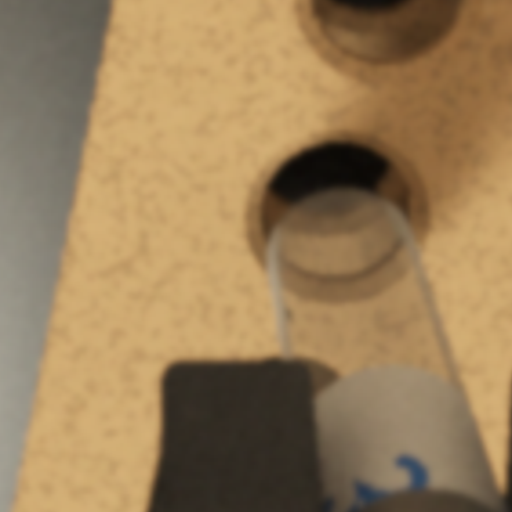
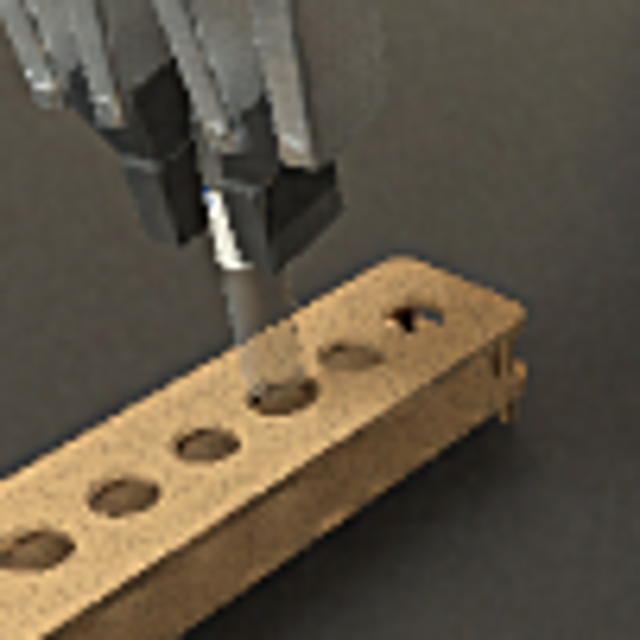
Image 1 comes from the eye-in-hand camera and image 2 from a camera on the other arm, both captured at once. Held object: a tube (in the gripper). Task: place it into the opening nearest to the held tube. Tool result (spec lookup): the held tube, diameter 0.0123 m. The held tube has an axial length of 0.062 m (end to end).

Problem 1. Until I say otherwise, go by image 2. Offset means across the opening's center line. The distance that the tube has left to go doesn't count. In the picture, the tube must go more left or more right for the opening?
More right

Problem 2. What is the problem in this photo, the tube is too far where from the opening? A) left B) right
A

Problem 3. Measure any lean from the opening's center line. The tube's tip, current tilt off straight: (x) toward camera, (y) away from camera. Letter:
y

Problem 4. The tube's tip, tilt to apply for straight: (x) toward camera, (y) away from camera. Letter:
x

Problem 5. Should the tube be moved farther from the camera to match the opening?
Yes

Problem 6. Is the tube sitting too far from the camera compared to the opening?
No
